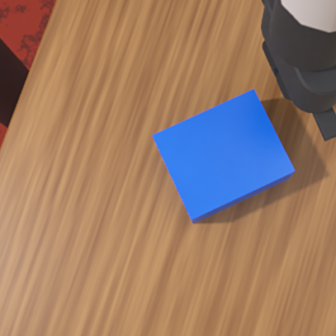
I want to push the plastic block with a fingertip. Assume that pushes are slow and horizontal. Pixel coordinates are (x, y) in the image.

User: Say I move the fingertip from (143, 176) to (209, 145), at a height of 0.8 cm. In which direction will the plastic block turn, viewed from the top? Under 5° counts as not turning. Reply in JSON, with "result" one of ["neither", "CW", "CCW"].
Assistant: {"result": "CW"}
